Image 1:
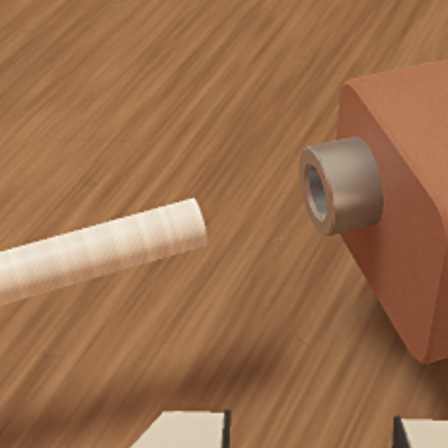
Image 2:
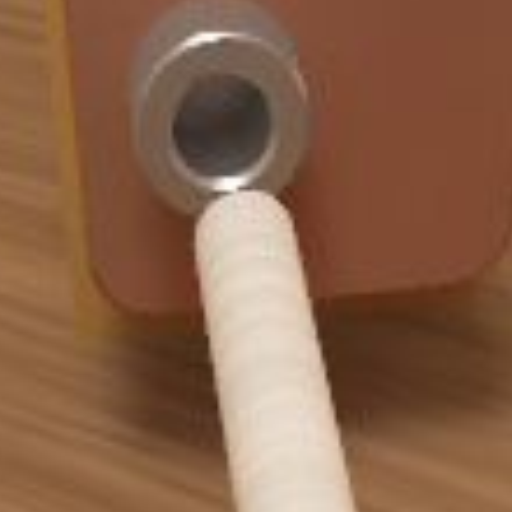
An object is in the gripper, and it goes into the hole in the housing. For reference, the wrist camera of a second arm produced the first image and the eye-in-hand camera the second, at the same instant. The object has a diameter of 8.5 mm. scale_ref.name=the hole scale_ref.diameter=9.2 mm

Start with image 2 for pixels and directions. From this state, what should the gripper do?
Tilt the object's tail end 4° nearer to the camera, pivoting on its leading end. Shift the object 1 mm nearer to the camera. Then push it straight in.
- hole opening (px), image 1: [315, 192]
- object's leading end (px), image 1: [199, 221]
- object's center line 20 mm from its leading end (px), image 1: [86, 254]
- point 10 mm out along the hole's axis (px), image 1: [262, 204]
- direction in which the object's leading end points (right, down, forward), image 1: [0.94, -0.26, 0.23]
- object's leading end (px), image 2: [244, 240]
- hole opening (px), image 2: [222, 130]
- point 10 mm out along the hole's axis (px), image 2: [232, 176]
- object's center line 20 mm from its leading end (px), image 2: [268, 366]
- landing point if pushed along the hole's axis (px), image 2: [222, 138]
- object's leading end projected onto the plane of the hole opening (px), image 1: [314, 194]
